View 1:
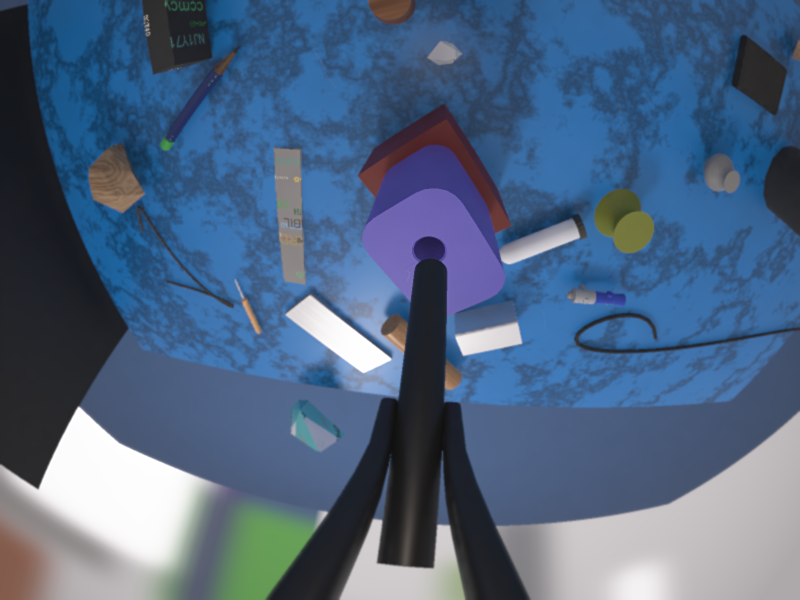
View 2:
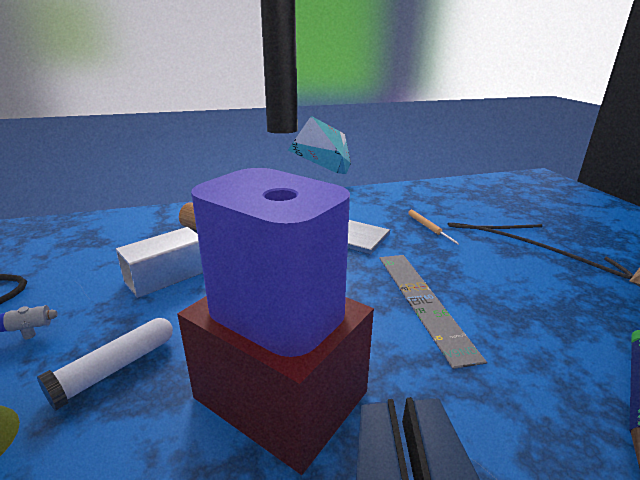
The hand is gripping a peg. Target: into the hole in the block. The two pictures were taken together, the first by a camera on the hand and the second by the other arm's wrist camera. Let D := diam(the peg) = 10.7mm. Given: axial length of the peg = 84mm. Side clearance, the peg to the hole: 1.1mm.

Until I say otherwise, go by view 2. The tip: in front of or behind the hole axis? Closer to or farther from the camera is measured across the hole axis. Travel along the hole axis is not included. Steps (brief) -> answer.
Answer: View 2: tip at [282, 130], hole at [280, 194]
View 1: tip at [430, 271], hole at [429, 251]
Let g be the gap along the axis, d the offset away from view 2's camera, and s the offset to the right in view 2
s ≈ 1.6 mm
In view 2 it looks 21.9 mm out along the axis: 0.93 g + 0.36 d = 21.9
In view 1 it looks 6.7 mm out along the axis: 0.55 g + 0.81 d - 0.2 s = 6.7
Solving: g = 27.4 mm, d = -9.9 mm
So: In front

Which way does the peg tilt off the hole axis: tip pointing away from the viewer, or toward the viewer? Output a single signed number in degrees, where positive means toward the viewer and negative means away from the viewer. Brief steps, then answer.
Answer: If it were straight, the peg would be seen about 77° from end-on
It's seen about 80° from end-on
Its tail end leans 80 - 77 = 3° away from the viewer, so its tip points toward the viewer
So: 3
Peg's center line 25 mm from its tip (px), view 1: [426, 330]
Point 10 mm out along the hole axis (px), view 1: [428, 265]
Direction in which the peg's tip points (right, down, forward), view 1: [0.10, -0.70, 0.71]
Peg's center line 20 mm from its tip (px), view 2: [280, 68]
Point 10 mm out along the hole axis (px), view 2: [279, 170]
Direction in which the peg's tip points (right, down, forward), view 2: [0.00, 0.91, 0.42]
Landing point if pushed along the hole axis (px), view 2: [285, 203]
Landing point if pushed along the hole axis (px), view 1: [432, 229]

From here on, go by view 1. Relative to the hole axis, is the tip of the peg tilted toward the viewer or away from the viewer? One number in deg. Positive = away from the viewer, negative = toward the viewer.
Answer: -3

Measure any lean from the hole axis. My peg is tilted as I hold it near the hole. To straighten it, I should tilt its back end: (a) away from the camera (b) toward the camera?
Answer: b
